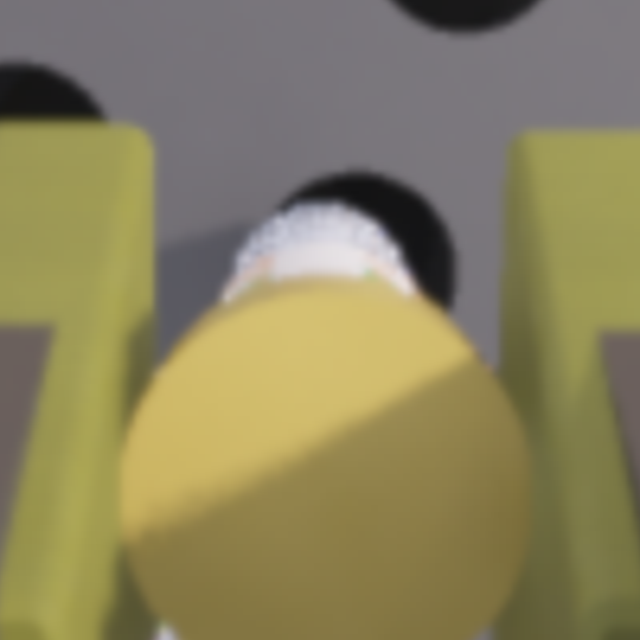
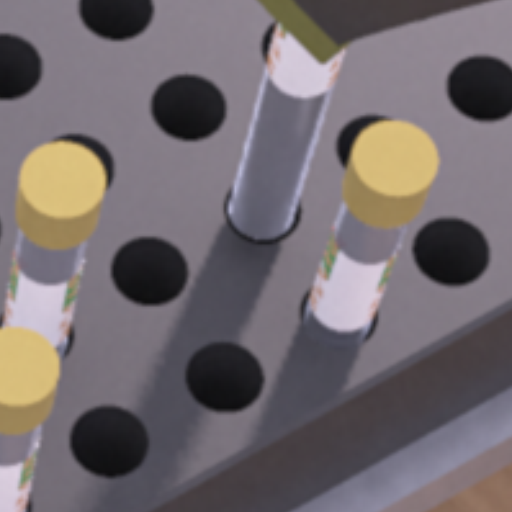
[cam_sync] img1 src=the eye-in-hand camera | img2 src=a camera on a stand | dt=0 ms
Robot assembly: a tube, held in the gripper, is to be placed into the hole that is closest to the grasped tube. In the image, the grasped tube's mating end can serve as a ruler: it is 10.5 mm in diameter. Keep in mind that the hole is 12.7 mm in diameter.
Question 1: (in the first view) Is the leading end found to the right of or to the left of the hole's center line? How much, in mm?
Left, 2.3 mm

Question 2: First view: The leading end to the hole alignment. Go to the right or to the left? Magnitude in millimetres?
Right, 2.3 mm

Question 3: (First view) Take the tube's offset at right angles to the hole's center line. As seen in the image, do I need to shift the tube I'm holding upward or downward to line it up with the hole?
upward

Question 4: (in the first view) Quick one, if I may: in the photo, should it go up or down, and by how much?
Up, 0.9 mm
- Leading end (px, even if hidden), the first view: (318, 290)
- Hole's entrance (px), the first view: (356, 272)
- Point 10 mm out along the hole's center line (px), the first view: (358, 284)
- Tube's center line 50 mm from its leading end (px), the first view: (321, 366)
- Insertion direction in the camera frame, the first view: [-0.02, -0.13, 0.99]
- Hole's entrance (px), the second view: (262, 209)
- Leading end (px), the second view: (260, 213)
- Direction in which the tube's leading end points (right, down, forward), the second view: [0.01, 0.36, 0.93]
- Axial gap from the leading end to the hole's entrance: 3.1 mm
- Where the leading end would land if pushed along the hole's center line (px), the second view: (258, 222)
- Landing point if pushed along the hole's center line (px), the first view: (318, 287)

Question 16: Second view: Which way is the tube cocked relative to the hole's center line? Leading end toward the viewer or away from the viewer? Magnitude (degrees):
0 degrees
